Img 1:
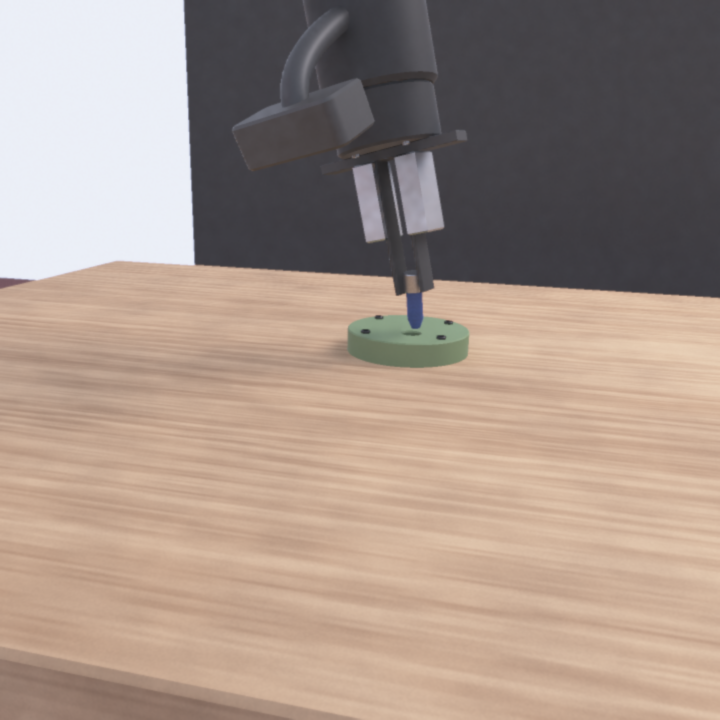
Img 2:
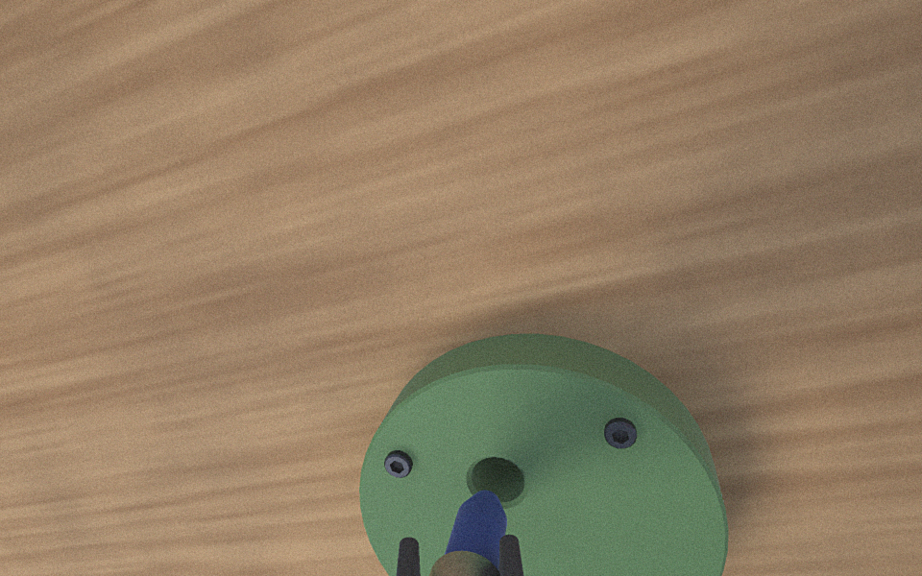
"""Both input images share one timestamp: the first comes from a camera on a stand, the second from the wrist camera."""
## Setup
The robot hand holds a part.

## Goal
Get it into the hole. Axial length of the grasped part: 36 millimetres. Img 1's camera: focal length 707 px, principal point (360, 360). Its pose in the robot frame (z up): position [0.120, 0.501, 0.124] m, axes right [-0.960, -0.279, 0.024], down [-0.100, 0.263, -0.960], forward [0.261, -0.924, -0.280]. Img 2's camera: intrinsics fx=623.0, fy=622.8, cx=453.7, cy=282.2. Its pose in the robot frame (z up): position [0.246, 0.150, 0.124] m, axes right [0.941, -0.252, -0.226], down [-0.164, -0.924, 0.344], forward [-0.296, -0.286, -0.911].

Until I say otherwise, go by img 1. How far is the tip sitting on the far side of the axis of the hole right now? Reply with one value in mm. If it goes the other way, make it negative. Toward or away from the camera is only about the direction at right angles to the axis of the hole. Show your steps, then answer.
Img 1: tip at (415, 327), hole at (411, 333)
Img 2: tip at (486, 502), hole at (497, 482)
Let g be the gap along the axis, d the offset away from img 1's camera, and s the offset to the right in img 1
s ≈ 2.7 mm
In img 1 it looks 3.7 mm out along the axis: 0.97 g + 0.24 d = 3.7
In img 2 it looks -1.2 mm across the axis (right is positive): 0.6 d - 0.8 s = -1.2
Solving: g = 3.4 mm, d = 1.6 mm
=> 1.6
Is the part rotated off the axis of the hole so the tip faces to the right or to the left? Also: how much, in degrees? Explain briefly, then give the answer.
Tip at (415, 327)
30 mm back along its center line: (413, 282)
If it were straight, that would be at (418, 281)
The difference has a component of 4.3 px to the left
At about 1.6 px/mm, that's 4.3 / 1.6 = 2.7 mm
Its tail end leans asin(2.7 / 30) = 5° that way, so its tip points to the right
=> right, 5 degrees
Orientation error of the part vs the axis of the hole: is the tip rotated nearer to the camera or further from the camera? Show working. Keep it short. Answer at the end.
If it were straight, the part would be seen about 76° from end-on
It's seen about 71° from end-on
Its tail end leans 76 - 71 = 5° nearer to the camera, so its tip points further from the camera
=> further
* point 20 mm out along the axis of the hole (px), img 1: (412, 302)
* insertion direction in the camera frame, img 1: [-0.02, 0.96, 0.28]
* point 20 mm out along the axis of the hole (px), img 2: (479, 551)
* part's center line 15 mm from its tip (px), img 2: (475, 547)
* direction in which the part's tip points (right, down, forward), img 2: [0.19, -0.23, 0.96]
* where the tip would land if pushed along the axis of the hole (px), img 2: (488, 492)
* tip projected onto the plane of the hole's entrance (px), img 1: (415, 332)
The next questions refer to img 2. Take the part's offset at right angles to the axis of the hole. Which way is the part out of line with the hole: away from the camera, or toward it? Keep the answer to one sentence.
It is out of line away from the camera.
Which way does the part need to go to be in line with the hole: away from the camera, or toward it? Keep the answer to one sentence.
It needs to go toward the camera.
